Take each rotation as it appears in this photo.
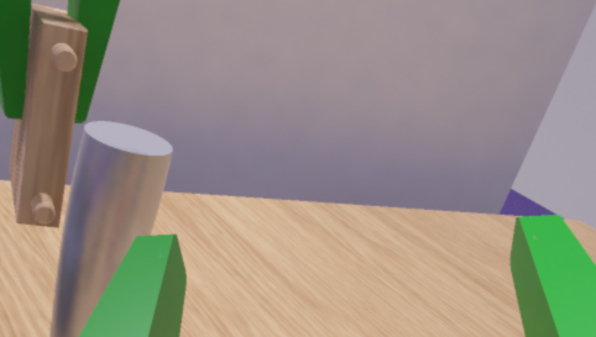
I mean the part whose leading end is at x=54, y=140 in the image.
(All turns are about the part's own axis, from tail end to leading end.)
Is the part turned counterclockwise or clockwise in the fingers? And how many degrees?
Clockwise, 4°

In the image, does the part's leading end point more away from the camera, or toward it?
Toward

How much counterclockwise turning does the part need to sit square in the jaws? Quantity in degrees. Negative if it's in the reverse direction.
4
